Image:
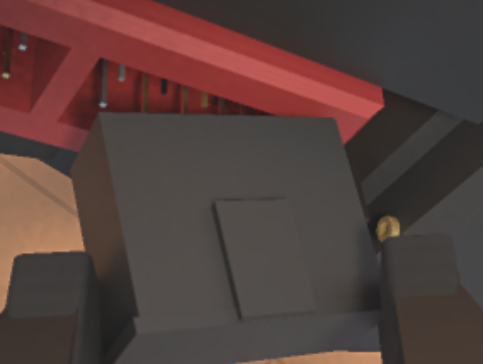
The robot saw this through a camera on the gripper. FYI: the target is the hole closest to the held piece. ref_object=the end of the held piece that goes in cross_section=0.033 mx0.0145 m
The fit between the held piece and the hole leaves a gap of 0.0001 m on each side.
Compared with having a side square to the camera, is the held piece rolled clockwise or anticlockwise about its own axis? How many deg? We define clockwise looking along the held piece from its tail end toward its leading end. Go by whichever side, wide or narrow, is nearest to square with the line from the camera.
Clockwise, 26°
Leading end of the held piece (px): (206, 141)

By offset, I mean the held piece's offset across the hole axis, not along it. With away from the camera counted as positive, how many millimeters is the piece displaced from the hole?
-2 mm

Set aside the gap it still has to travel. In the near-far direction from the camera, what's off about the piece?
It's too near the camera.

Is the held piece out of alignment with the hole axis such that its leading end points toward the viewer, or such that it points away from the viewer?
Toward

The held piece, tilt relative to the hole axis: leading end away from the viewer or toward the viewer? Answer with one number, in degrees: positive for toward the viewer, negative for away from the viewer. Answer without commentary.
8

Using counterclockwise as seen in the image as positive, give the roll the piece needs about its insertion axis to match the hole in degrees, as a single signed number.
-8

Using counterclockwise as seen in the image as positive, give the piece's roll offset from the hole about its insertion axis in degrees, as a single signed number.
8
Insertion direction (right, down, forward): [-0.14, -0.84, 0.53]
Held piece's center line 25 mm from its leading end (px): (246, 311)

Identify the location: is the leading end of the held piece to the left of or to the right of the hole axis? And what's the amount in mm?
Right, 1 mm

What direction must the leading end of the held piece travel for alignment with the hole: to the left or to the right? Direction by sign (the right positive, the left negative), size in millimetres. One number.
-1
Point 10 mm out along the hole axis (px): (195, 185)
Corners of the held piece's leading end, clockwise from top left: (98, 110), (335, 116), (293, 167), (69, 168)
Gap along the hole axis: 4 mm

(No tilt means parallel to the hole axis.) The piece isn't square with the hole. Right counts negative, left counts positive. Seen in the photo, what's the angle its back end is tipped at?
-10°

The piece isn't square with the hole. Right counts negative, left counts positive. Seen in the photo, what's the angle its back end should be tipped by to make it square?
10°
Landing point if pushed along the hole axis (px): (205, 117)
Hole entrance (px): (194, 126)

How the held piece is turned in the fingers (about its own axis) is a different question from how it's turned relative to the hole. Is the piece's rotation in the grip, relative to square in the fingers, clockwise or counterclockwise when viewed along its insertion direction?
Clockwise

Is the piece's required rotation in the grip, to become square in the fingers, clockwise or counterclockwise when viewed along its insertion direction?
Counterclockwise
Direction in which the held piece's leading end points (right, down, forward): [-0.28, -0.89, 0.36]
